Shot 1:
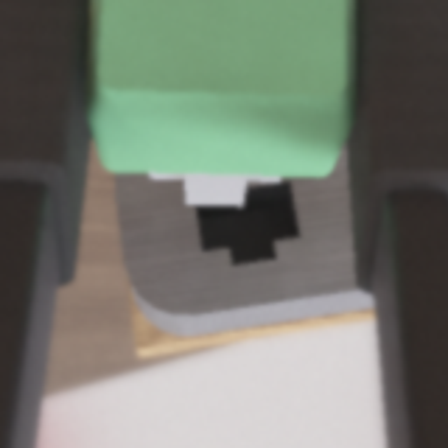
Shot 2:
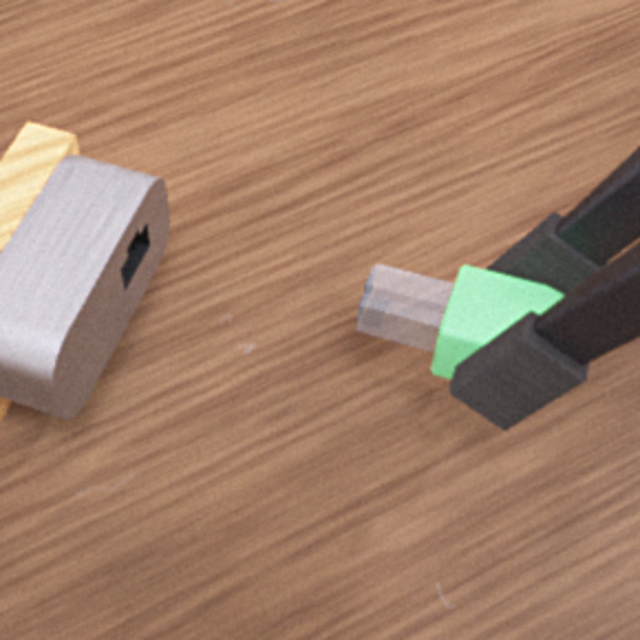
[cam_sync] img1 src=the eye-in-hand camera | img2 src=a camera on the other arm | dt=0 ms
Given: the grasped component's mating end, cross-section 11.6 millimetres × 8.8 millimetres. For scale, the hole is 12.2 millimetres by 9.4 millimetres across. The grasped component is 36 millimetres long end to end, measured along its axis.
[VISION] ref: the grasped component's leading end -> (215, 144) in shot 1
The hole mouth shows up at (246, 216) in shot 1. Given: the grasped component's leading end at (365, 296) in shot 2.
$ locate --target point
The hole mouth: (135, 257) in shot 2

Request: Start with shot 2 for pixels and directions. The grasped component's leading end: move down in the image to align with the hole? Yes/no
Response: yes
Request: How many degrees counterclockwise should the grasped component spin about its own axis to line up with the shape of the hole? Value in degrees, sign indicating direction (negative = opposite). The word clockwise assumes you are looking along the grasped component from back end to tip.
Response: 10
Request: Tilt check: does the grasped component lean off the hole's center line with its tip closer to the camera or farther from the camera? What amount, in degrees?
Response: farther, 2 degrees
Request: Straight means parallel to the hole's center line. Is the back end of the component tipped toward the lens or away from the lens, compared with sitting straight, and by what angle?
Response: Toward the lens, 2°
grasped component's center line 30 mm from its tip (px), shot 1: (222, 44)
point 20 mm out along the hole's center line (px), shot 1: (252, 177)
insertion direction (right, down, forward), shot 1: [-0.01, 0.34, 0.94]
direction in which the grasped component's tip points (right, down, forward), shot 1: [-0.02, 0.31, 0.95]
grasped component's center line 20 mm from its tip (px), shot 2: (474, 325)
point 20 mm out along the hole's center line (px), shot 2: (232, 285)
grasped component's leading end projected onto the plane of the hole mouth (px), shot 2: (144, 232)
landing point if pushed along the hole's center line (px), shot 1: (212, 239)
